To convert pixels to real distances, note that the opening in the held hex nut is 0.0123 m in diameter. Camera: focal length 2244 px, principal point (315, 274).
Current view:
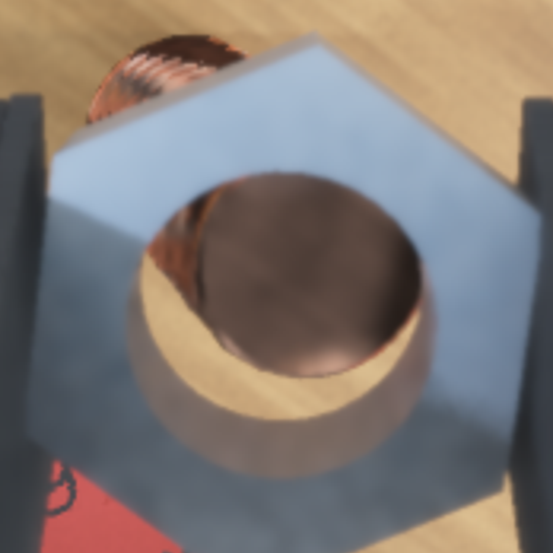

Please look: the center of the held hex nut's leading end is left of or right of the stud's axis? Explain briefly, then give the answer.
Leading end at (282, 282), stud at (318, 262)
Gap along the axis ≈ 4.2 mm
Pushed straight on, it lands at (257, 257)
Its miss has a component of 60.9 px left
Scale that way ≈ 21.15 px/mm
Offset = 60.9 / 21.15 = 2.9 mm
Answer: left
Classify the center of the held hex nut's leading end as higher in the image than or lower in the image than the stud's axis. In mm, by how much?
higher, 0.5 mm
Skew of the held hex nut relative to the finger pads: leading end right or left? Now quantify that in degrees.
0 deg
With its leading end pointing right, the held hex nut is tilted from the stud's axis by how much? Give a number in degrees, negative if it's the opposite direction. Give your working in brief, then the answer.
Leading end at (282, 282)
10 mm back along its center line: (281, 325)
If it were straight, that would be at (349, 352)
The difference has a component of 64.9 px left
At about 24.37 px/mm, that's 64.9 / 24.37 = 2.7 mm
Its rear end leans asin(2.7 / 10) = 16° that way, so its leading end points right
Answer: 16
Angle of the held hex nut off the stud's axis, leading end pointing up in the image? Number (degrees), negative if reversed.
-7
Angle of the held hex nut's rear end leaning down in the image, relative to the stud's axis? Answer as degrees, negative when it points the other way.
-7
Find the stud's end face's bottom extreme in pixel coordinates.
(318, 380)
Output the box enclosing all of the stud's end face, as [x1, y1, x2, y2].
[196, 139, 436, 380]
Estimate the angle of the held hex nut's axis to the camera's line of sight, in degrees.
10 deg
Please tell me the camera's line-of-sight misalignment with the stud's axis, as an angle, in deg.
23 deg
